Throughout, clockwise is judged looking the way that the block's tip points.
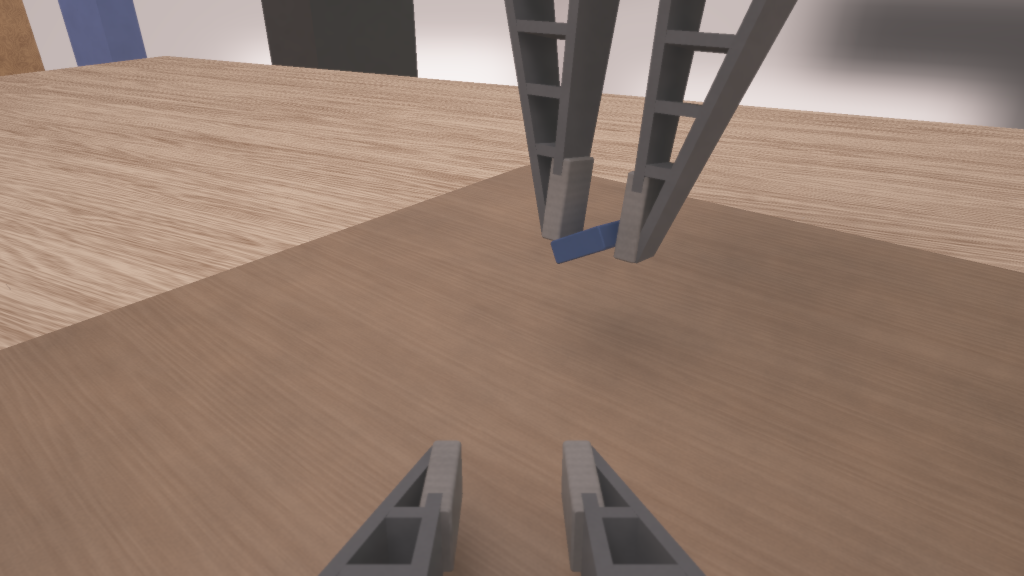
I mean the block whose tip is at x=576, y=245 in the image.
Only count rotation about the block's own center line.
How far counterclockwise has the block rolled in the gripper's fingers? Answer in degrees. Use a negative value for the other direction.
-30
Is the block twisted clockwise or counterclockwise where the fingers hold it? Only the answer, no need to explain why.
clockwise
